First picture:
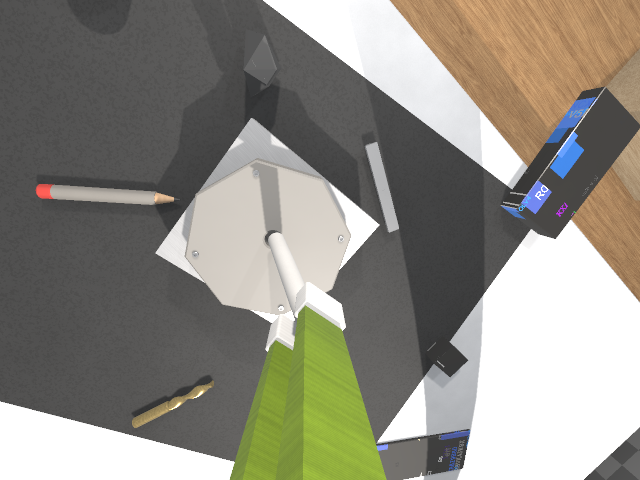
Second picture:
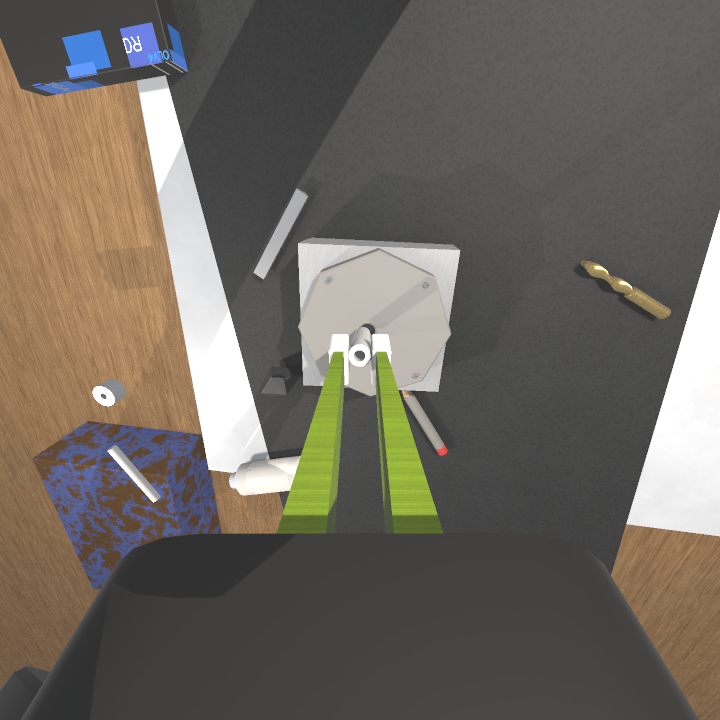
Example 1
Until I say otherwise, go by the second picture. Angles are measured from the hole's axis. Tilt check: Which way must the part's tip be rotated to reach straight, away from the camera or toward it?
The tip must be rotated 14° toward the camera.
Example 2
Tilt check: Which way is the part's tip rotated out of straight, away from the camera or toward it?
The tip is rotated 14° away from the camera.
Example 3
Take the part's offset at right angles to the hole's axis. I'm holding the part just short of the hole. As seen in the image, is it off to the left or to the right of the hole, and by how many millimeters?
To the left, 3 mm
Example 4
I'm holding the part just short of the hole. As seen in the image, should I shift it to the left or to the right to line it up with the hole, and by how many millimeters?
To the right, 3 mm
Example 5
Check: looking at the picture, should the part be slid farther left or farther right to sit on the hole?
Farther right
